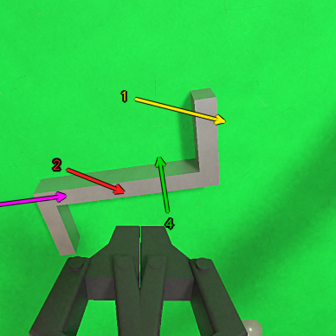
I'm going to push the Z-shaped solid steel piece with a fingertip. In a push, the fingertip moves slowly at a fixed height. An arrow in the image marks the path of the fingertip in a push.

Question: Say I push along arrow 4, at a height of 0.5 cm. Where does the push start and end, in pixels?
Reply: From [167, 211] to [159, 158]

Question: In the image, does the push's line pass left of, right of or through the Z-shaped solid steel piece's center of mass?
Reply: Right of it

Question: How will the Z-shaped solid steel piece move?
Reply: It slides, and turns counterclockwise by about 15° (seen from above).
